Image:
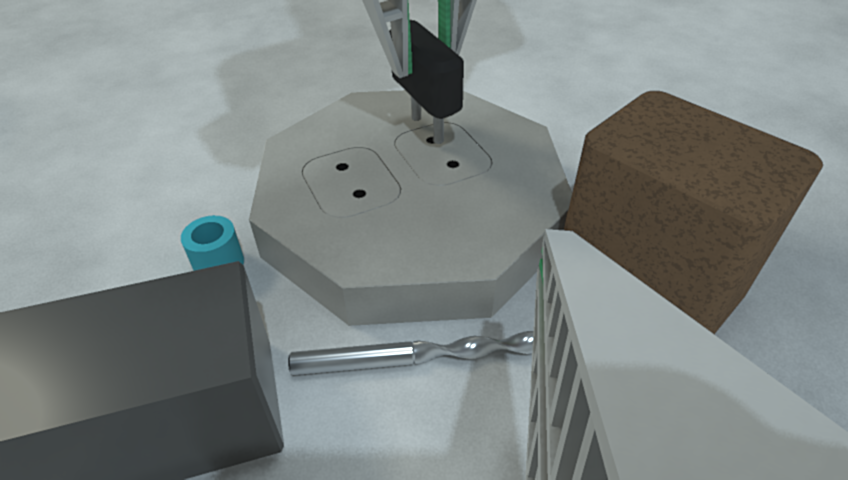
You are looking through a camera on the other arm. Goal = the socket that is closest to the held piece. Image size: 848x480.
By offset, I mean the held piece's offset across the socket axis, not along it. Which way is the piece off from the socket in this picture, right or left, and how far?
Left, 6 mm
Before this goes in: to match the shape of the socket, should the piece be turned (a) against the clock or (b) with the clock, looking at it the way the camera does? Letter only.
b
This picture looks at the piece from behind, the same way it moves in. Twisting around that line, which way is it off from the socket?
Counterclockwise.
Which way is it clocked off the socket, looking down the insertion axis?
Counterclockwise
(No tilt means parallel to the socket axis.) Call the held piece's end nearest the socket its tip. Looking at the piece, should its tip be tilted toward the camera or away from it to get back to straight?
toward
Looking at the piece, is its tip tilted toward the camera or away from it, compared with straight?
away
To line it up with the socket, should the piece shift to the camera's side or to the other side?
the camera's side
